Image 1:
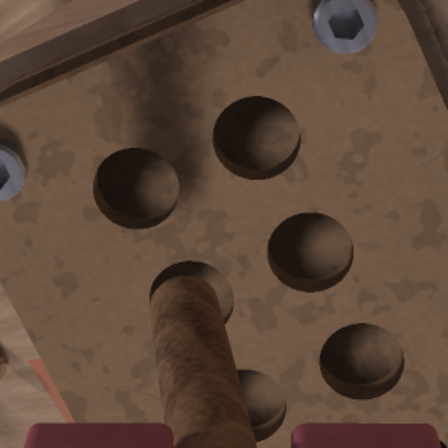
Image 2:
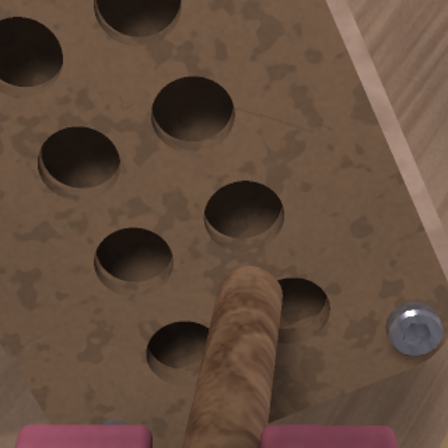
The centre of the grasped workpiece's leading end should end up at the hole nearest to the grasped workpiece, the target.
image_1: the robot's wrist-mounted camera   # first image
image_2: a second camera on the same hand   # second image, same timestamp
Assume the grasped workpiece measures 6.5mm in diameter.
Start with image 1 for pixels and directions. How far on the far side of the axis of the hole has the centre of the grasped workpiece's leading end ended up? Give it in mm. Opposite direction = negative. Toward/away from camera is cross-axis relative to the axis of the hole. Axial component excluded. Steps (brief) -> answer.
Image 1: tip at (183, 302), hole at (191, 300)
Image 2: tip at (251, 289), hole at (244, 216)
Let g be the gap along the axis, d the offset away from image 1's camera, and s the offset to the right in image 1
s ≈ -0.8 mm
In image 1 it looks 0.3 mm out along the axis: 0.48 g + 0.88 d + 0.01 s = 0.3
In image 2 it looks 7.2 mm out along the axis: 0.5 g - 0.83 d - 0.23 s = 7.2
Solving: g = 7.7 mm, d = -3.8 mm
Answer: -3.8
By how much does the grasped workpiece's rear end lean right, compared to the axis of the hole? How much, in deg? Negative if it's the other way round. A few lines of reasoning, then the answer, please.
Tip at (183, 302)
20 mm back along its center line: (209, 436)
If it were straight, that would be at (163, 435)
The difference has a component of 46.1 px right
At about 13.27 px/mm, that's 46.1 / 13.27 = 3.5 mm
Its rear end leans asin(3.5 / 20) = 10° that way, so its tip points left
Answer: +10
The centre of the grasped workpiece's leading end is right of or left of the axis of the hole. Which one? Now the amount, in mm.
left, 0.8 mm
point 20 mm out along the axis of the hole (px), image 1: (175, 419)
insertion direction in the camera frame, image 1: [0.04, -0.21, 0.98]
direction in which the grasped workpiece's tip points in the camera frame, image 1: [-0.13, -0.21, 0.97]
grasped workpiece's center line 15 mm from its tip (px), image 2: (234, 387)
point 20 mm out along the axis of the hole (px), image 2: (260, 332)
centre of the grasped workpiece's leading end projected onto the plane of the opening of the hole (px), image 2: (245, 248)
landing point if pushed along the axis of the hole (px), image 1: (188, 264)
